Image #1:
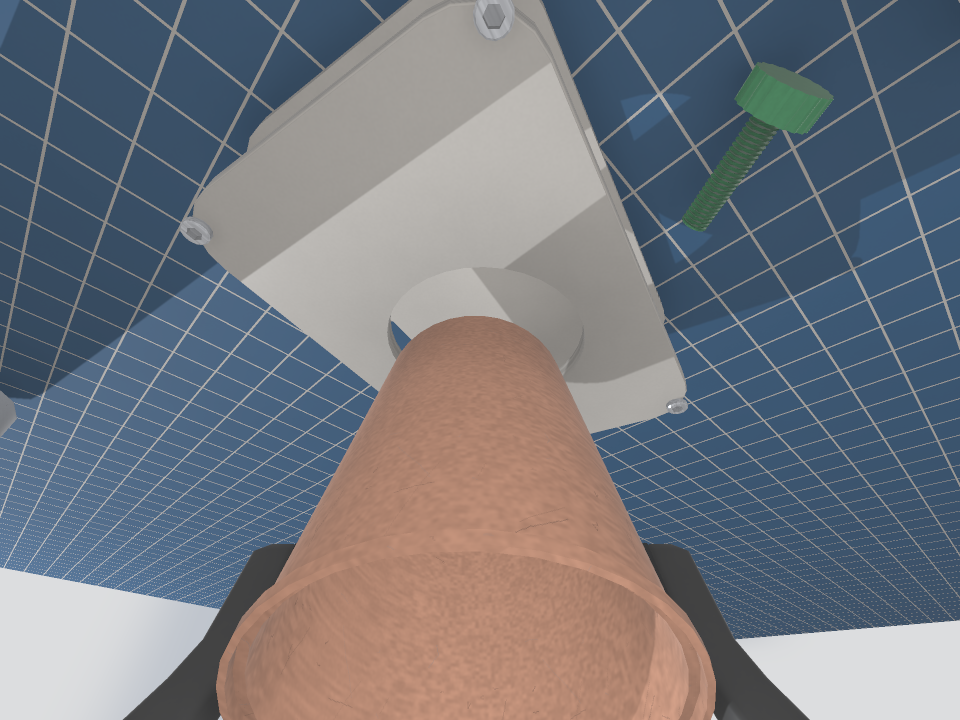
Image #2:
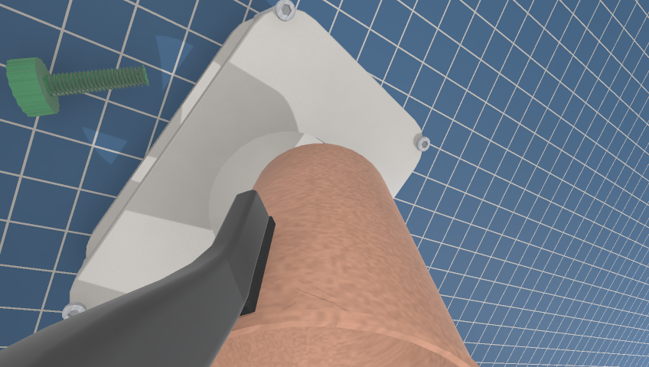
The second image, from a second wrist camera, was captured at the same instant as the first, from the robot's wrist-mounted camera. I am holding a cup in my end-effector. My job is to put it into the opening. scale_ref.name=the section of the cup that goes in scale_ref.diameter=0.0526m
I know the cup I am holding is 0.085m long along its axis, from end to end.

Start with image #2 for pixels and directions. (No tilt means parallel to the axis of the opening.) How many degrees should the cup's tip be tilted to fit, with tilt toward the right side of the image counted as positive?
-24°
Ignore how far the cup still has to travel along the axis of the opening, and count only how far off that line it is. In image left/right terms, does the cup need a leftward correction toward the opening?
Yes
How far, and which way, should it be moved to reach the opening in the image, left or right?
10.1 mm left
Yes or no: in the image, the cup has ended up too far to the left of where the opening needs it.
No
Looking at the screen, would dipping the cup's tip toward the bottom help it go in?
Yes
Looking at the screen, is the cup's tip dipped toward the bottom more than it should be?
No
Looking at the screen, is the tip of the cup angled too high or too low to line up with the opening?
Too high
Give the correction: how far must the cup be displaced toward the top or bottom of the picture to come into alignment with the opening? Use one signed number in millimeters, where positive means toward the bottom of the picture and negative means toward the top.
+1.1 mm
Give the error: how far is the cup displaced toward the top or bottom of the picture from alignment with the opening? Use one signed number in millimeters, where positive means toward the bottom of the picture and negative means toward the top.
-1.1 mm
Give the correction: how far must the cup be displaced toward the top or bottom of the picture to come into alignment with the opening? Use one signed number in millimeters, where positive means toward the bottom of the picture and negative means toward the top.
+1.1 mm
